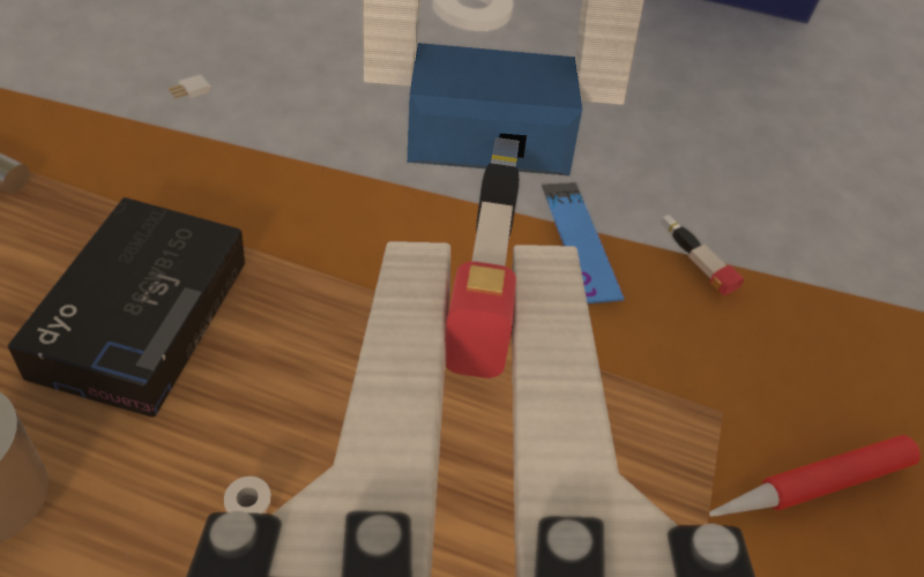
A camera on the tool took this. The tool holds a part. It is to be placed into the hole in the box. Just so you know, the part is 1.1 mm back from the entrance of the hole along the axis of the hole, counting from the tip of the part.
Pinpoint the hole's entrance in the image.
(511, 145)

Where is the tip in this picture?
(505, 148)

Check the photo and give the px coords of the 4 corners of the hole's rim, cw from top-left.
(500, 133), (526, 135), (523, 157), (497, 155)

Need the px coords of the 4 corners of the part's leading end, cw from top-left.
(495, 136), (519, 140), (515, 160), (492, 157)

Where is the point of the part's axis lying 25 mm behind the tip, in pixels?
(494, 225)

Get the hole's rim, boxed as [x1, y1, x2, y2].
[497, 133, 526, 157]

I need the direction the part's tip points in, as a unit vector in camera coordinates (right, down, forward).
[0.10, -0.61, 0.79]

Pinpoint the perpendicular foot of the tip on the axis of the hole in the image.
(511, 149)

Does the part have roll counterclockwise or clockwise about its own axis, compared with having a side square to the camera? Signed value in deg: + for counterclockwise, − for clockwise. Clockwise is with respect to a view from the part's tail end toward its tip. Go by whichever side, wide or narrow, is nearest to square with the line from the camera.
0

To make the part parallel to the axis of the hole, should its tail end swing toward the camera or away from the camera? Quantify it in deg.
2° away

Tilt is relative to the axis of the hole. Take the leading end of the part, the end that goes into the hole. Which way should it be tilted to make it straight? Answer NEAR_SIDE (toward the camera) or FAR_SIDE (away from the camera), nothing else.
NEAR_SIDE

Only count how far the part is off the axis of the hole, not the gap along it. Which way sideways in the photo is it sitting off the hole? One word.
left

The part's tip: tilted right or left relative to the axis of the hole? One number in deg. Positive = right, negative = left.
5

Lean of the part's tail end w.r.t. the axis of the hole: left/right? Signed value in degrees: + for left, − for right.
5

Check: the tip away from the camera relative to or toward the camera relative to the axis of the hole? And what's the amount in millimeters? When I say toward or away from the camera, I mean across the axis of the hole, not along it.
0.1 mm toward
